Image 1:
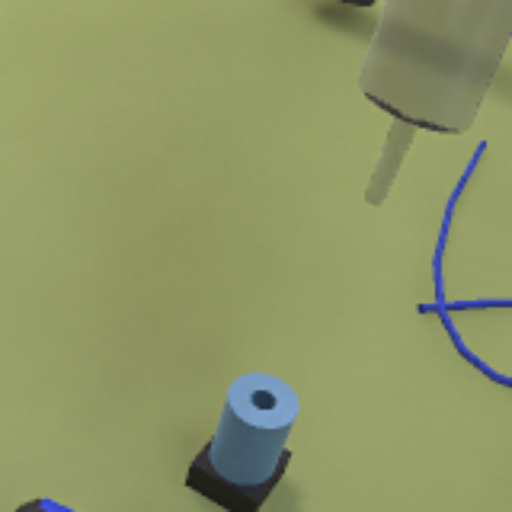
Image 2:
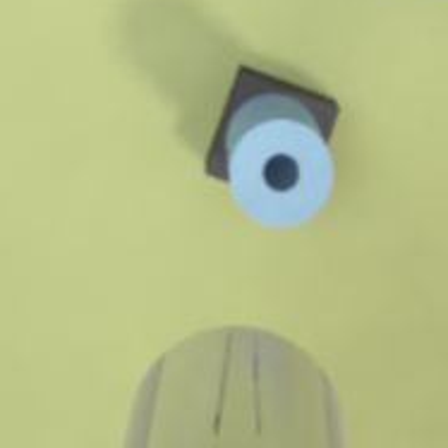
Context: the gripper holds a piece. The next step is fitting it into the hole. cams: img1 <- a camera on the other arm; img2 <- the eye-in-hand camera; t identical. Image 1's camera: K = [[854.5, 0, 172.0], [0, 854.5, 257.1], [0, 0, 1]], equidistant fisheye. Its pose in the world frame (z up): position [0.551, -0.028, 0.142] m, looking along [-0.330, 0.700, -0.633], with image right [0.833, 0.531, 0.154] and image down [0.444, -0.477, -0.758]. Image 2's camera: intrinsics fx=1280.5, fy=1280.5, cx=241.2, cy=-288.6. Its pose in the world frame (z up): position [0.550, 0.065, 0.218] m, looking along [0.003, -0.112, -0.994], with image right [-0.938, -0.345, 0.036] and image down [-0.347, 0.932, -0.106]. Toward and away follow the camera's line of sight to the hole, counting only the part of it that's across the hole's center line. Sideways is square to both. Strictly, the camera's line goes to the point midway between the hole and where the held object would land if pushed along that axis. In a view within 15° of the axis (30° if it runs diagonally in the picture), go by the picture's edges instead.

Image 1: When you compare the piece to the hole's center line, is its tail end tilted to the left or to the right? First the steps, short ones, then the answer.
Leading end at (373, 200)
30 mm back along its center line: (425, 74)
If it were straight, that would be at (417, 73)
The difference has a component of 8.6 px to the right
At about 5.24 px/mm, that's 8.6 / 5.24 = 1.6 mm
Its tail end leans asin(1.6 / 30) = 3° that way, so its leading end points to the left
=> right

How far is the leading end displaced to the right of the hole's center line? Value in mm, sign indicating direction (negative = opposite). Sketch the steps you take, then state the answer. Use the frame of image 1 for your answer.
Leading end at (373, 200), hole at (263, 400)
Gap along the axis ≈ 59.7 mm
Pushed straight in, it lands at (301, 390)
Its miss has a component of 32.0 px to the right
Scale that way ≈ 4.01 px/mm
Offset = 32.0 / 4.01 = 8.0 mm
=> 8.0

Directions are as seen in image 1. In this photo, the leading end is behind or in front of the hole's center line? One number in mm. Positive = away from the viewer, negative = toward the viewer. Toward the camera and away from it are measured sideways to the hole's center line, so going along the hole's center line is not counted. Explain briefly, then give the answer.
Image 1: leading end at (373, 200), hole at (263, 400)
Image 2: leading end at (242, 344), hole at (281, 172)
Let g be the gap along the axis, d the offset away from image 1's camera, and s the offset to the right in image 1
s ≈ 8.0 mm
In image 1 it looks 46.2 mm out along the axis: 0.68 g + 0.73 d - 0.02 s = 46.2
In image 2 it looks 18.4 mm out along the axis: 0.24 g + 0.89 d - 0.38 s = 18.4
Solving: g = 59.6 mm, d = 8.0 mm
=> 8.0

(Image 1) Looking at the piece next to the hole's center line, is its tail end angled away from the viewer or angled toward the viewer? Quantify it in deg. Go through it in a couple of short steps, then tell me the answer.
If it were straight, the piece would be seen about 58° from end-on
It's seen about 61° from end-on
Its tail end leans 61 - 58 = 3° away from the viewer, so its leading end points toward the viewer
=> away, 3°
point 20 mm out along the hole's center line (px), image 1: (283, 343)
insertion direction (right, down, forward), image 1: [-0.15, 0.76, 0.63]
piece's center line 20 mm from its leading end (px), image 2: (237, 420)
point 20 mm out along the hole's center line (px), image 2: (289, 204)
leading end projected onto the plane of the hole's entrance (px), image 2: (229, 211)

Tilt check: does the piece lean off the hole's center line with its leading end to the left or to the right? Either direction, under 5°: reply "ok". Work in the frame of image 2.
ok

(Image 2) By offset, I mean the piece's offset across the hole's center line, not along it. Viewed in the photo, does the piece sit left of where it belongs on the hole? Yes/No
Yes

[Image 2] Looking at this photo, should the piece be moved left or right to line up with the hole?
It should be moved right.
